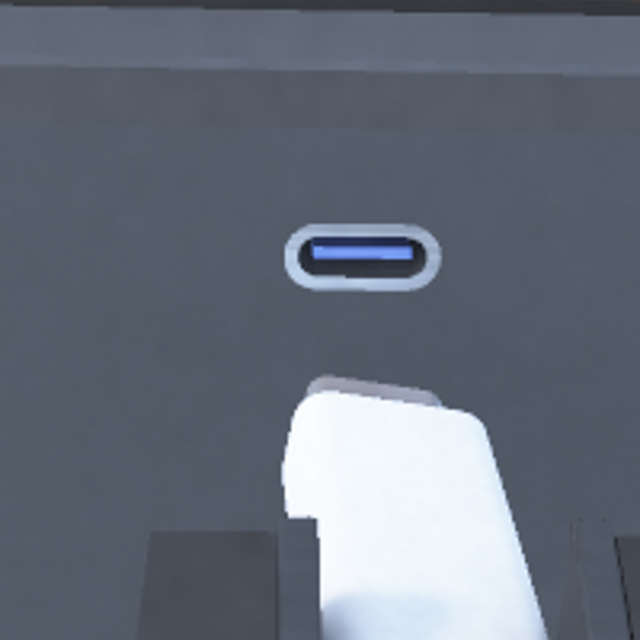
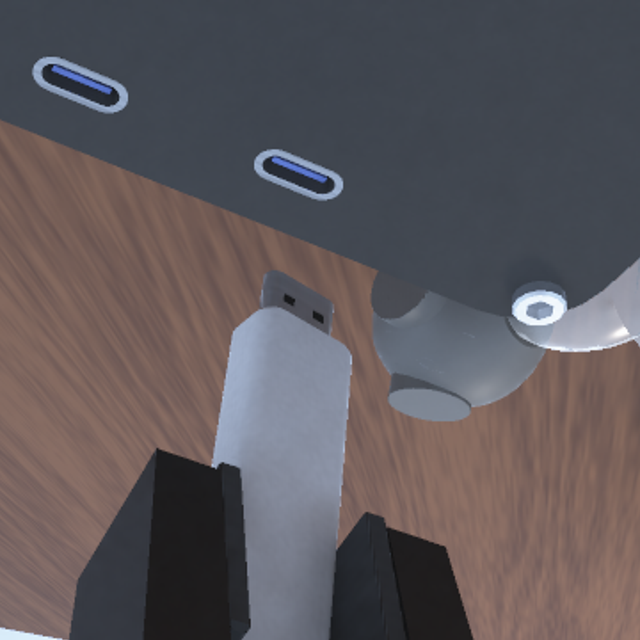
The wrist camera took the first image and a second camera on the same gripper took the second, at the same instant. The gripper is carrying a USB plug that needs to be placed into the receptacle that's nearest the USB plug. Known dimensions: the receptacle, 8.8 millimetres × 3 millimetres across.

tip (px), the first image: x=373, y=400
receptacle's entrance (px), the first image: x=362, y=257
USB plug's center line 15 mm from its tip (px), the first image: x=397, y=516
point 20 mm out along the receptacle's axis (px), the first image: x=375, y=377
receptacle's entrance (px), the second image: x=298, y=174
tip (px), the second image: x=298, y=290
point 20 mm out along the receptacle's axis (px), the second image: x=288, y=311
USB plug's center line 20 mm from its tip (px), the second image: x=280, y=448
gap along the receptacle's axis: 18.7 mm
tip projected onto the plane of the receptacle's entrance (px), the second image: x=307, y=163
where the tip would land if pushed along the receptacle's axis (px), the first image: x=361, y=285
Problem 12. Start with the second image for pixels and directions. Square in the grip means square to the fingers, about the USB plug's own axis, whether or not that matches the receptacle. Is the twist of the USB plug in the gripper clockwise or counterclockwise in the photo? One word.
clockwise
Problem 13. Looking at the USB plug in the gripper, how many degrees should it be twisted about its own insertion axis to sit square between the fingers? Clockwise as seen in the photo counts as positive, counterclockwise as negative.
-9.7°
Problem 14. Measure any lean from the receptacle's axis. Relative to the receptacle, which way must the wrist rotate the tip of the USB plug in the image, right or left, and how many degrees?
Left, 2.1 degrees
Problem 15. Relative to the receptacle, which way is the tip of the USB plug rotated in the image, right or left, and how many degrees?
Right, 2.1 degrees
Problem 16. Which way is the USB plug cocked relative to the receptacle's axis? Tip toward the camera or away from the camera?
away
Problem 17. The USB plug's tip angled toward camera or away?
away
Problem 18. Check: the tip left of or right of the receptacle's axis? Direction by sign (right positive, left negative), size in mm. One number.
0.9
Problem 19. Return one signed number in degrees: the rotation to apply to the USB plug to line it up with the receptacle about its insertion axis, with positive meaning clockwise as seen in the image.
-9.6
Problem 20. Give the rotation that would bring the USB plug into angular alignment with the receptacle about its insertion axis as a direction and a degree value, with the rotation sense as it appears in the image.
anticlockwise 9.6 deg
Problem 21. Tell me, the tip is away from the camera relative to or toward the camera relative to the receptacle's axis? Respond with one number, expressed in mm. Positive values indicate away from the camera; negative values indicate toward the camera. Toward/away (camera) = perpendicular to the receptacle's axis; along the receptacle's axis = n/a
-1.9
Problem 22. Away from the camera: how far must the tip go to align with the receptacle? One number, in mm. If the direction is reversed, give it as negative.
1.9
